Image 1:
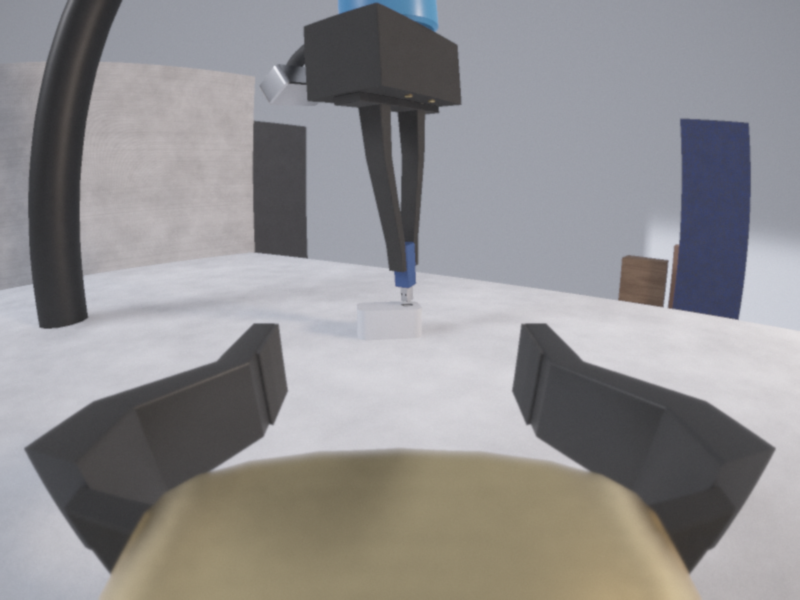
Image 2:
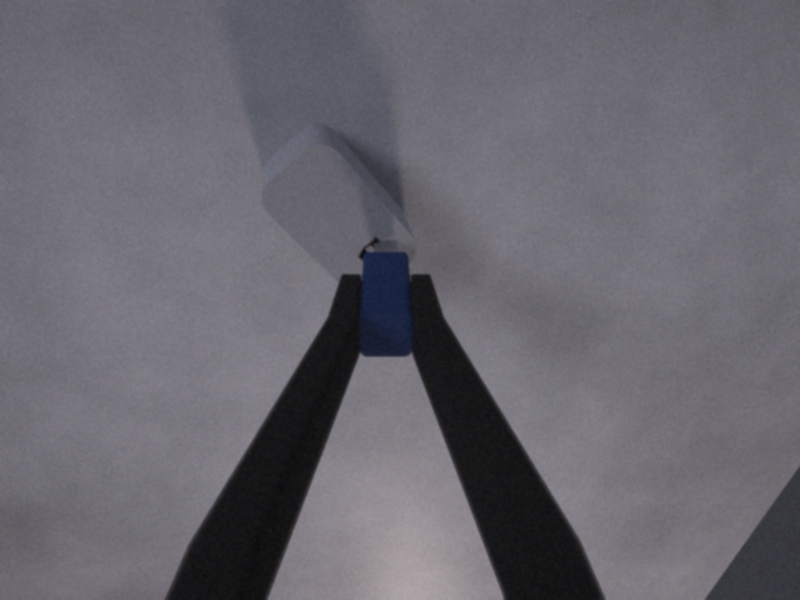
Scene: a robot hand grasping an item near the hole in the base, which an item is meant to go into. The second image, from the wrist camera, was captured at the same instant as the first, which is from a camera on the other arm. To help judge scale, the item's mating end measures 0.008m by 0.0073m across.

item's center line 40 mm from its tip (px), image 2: (385, 325)
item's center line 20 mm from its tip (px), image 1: (405, 275)
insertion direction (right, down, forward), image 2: [-0.16, -0.51, 0.84]
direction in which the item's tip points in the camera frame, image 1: [0.06, 0.94, 0.34]
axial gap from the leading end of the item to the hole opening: 2.9 mm
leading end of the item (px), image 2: (385, 252)
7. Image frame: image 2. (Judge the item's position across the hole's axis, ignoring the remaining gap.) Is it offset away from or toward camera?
Toward
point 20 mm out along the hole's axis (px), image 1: (407, 279)
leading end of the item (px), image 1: (406, 300)
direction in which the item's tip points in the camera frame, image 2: [-0.02, -0.53, 0.85]
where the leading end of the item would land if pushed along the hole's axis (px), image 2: (384, 247)
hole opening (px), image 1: (407, 304)
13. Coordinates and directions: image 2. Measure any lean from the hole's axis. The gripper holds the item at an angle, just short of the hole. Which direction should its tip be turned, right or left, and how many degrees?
Left, 7.8 degrees
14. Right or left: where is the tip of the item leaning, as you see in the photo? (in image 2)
right
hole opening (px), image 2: (374, 255)
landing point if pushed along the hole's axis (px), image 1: (406, 303)
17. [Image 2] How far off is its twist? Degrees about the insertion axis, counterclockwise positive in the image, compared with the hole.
-38.4
